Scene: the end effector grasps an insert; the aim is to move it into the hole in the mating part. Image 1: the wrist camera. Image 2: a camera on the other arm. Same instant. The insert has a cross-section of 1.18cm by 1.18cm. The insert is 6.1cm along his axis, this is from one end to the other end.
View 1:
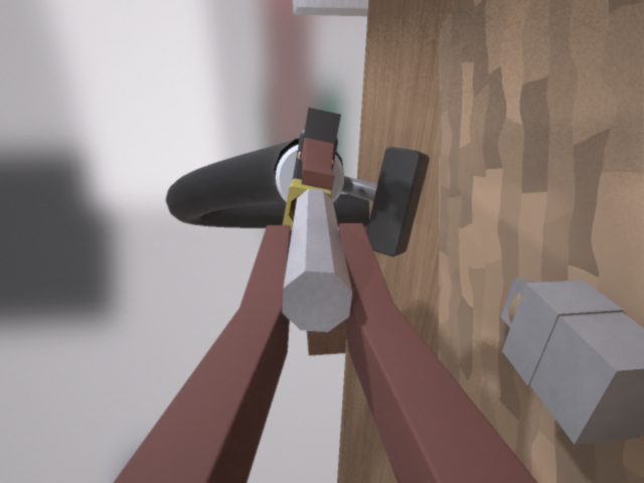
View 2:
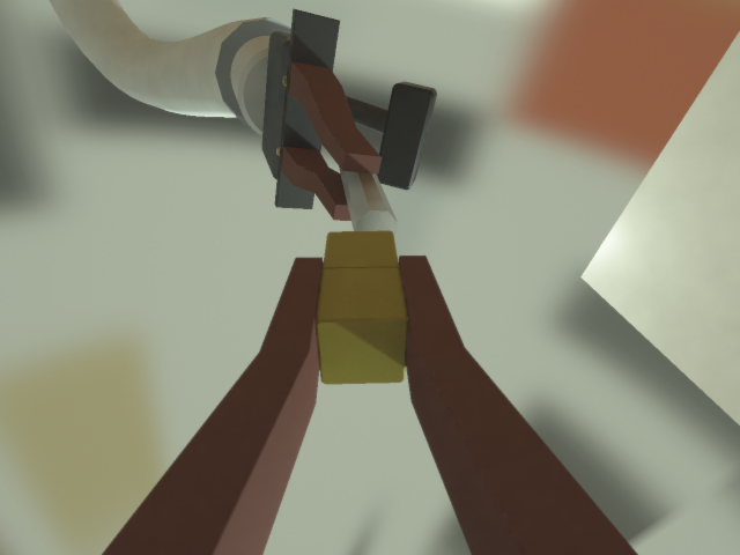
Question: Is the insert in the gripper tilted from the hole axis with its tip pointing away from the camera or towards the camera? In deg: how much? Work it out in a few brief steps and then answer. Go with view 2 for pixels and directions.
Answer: Tip at (376, 230)
30 mm back along its center line: (363, 190)
If it were straight, that would be at (372, 190)
The difference has a component of 1.2 px towards the camera
At about 2.78 px/mm, that's 1.2 / 2.78 = 0.4 mm
Its rear end leans asin(0.4 / 30) = 1° that way, so its tip points away from the camera
Final answer: 1° away

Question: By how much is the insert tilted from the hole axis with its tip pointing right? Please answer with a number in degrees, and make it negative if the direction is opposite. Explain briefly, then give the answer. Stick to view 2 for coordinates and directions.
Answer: Tip at (376, 230)
30 mm back along its center line: (363, 190)
If it were straight, that would be at (372, 190)
The difference has a component of 9.6 px left
At about 2.91 px/mm, that's 9.6 / 2.91 = 3.3 mm
Its rear end leans asin(3.3 / 30) = 6° that way, so its tip points right
Final answer: +6

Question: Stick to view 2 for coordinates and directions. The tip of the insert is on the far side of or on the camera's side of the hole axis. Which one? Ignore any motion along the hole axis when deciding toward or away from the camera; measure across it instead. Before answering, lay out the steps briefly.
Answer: Tip at (376, 230), hole at (360, 260)
Gap along the axis ≈ 13.9 mm
Pushed straight in, it lands at (378, 254)
Its miss has a component of 4.6 px towards the camera
Scale that way ≈ 3.4 px/mm
Offset = 4.6 / 3.4 = 1.4 mm
Final answer: Camera's side

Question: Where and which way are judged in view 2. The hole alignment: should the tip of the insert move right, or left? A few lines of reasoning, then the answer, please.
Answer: Tip at (376, 230), hole at (360, 260)
Gap along the axis ≈ 13.9 mm
Pushed straight in, it lands at (378, 254)
Its miss has a component of 18.2 px right
Scale that way ≈ 3.94 px/mm
Offset = 18.2 / 3.94 = 4.6 mm
Final answer: Left
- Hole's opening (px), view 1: (307, 211)
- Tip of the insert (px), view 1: (314, 206)
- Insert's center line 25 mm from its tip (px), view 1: (315, 231)
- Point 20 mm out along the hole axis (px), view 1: (307, 222)
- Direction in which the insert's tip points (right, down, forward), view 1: [-0.03, -0.36, 0.93]
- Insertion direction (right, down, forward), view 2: [0.03, 0.55, -0.84]
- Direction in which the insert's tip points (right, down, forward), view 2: [0.14, 0.55, -0.82]
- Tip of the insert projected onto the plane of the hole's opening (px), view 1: (313, 200)

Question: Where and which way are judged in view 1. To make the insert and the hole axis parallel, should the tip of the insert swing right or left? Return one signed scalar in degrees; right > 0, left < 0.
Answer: -1

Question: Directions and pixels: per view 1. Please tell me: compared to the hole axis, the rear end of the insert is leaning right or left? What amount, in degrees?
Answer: 1° left
